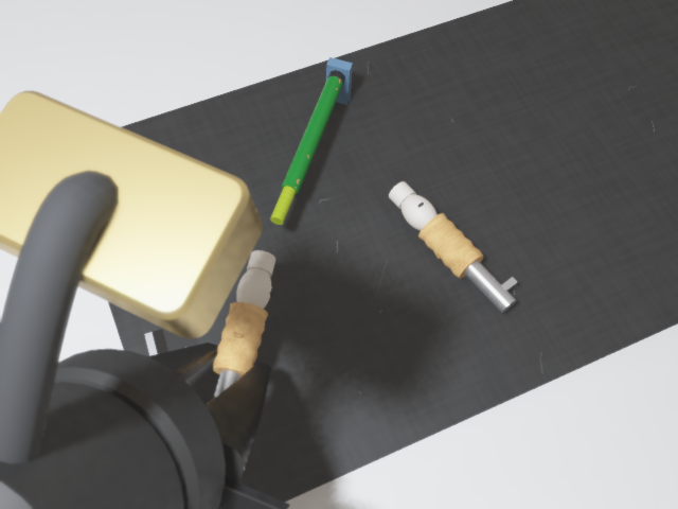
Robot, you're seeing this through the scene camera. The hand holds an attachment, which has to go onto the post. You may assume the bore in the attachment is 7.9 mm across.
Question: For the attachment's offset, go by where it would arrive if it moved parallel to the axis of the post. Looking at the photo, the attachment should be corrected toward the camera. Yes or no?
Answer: No

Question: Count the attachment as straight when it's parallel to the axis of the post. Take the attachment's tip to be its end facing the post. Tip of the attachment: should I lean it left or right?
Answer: Right.
